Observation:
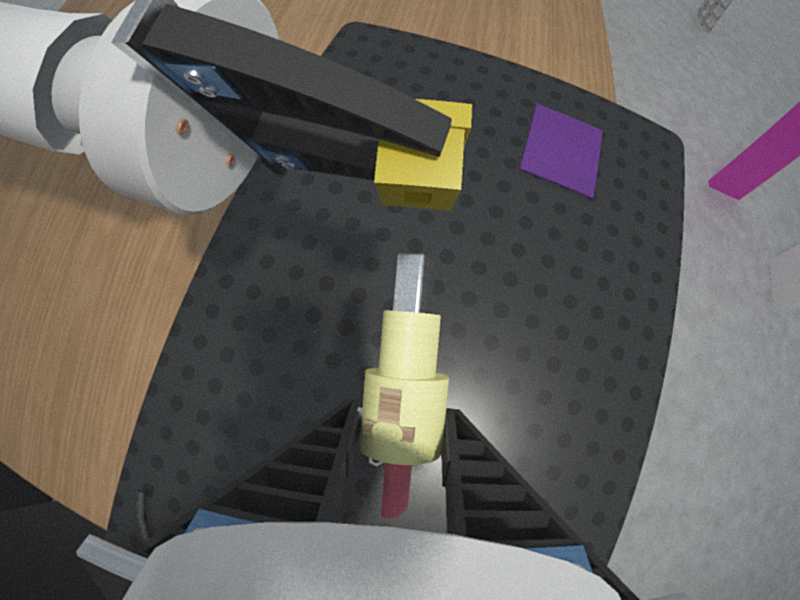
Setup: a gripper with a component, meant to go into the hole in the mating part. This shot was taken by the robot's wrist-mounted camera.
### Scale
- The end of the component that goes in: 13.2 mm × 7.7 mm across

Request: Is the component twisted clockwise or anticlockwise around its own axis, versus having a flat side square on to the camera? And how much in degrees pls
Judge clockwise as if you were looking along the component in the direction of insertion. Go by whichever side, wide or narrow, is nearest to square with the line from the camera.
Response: anticlockwise, 18°
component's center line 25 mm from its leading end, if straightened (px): (409, 345)
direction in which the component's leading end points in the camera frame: [0.09, -1.00, 0.04]
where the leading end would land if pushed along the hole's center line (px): (422, 198)
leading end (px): (417, 257)

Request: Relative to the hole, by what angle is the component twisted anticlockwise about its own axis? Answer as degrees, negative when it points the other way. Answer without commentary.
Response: 18

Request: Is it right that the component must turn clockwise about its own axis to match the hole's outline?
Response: yes

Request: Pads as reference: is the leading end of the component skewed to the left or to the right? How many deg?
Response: 0°
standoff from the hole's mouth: 17 mm
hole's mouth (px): (417, 197)

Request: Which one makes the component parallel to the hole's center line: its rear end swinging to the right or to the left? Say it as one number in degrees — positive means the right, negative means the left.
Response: 0

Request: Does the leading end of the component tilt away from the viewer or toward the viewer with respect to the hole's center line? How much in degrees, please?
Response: away, 3°
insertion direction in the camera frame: [0.09, -1.00, -0.02]
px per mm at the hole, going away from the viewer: 0.8
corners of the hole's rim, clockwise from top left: (402, 190), (432, 193), (430, 204), (403, 201)

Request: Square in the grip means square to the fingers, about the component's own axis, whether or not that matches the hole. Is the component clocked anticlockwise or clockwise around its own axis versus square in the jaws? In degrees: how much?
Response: anticlockwise, 18°
